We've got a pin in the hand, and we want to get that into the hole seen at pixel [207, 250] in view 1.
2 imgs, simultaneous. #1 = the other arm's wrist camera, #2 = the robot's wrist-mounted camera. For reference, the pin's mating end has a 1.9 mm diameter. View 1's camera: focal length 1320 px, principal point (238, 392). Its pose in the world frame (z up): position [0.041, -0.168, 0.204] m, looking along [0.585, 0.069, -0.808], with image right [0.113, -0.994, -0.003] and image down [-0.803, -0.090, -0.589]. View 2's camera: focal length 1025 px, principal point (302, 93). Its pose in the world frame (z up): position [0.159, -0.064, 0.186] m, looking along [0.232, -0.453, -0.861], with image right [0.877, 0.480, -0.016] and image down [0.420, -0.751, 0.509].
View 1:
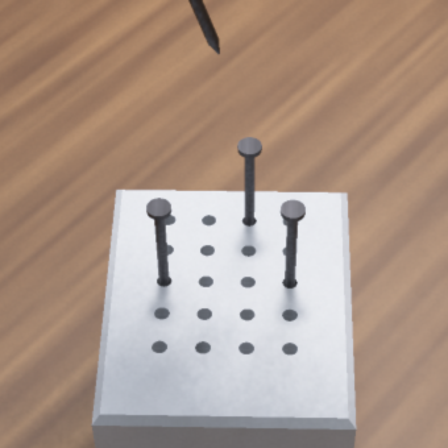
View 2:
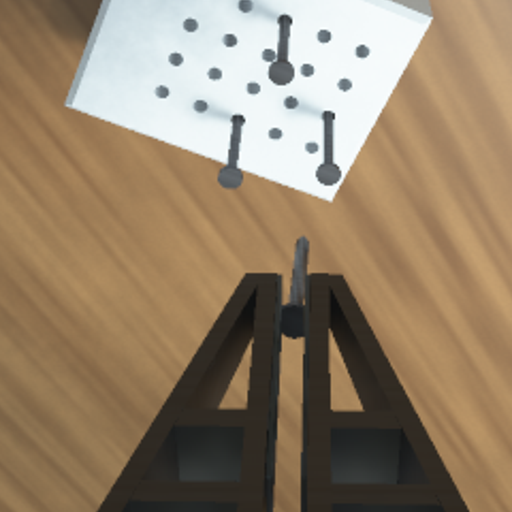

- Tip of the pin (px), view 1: (218, 54)
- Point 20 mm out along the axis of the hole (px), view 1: (204, 170)
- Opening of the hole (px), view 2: (307, 70)
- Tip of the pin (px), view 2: (303, 236)
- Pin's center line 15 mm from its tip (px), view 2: (299, 277)
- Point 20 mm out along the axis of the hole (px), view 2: (305, 130)
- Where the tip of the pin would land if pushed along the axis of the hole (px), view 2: (307, 84)
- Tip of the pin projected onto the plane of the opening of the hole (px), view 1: (222, 245)
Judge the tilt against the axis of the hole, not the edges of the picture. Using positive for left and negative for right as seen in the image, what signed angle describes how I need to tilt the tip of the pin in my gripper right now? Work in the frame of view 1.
16.2°
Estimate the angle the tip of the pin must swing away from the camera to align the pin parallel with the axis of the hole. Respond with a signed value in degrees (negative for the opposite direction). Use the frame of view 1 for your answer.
-7.7
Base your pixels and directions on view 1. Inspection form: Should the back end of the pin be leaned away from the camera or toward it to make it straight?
The back end should be leaned 7.7° away from the camera.
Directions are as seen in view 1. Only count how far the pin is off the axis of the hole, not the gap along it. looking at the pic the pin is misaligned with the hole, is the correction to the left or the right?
to the left
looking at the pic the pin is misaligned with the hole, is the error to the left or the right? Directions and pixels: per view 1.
to the right
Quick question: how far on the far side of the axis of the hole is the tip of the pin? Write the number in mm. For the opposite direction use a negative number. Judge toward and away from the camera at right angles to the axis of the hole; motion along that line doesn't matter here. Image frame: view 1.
1.1
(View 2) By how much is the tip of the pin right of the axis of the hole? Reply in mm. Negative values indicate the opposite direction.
0.1
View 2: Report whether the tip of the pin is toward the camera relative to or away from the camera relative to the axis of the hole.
Away
